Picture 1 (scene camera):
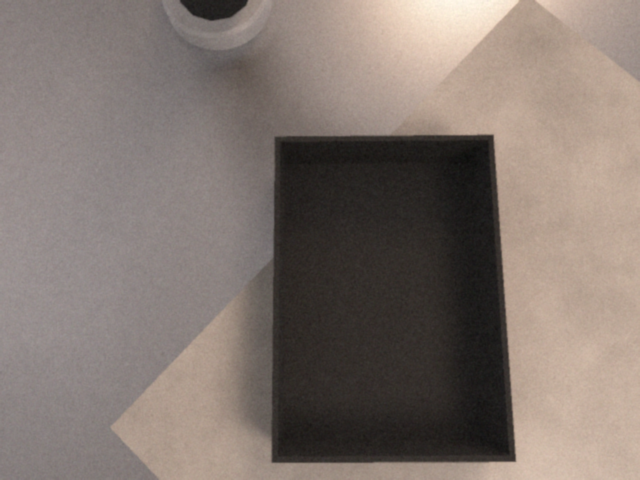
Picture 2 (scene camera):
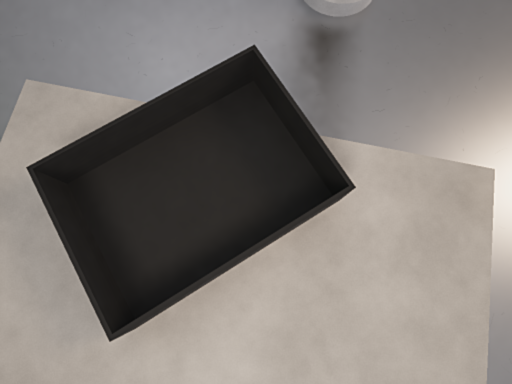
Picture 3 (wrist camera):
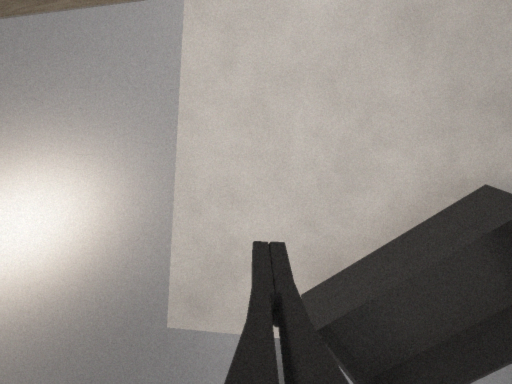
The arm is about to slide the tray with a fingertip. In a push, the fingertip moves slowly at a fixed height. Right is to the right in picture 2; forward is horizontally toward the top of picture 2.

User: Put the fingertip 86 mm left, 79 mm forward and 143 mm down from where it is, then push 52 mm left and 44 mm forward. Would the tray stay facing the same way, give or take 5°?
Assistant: Yes
